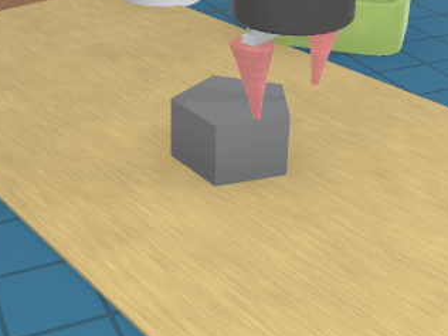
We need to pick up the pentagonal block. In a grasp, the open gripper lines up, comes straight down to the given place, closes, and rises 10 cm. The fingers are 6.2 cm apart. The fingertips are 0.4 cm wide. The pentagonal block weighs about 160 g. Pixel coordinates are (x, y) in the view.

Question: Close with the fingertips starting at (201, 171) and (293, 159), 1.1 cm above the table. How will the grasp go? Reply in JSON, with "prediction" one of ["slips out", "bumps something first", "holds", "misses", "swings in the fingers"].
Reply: {"prediction": "holds"}
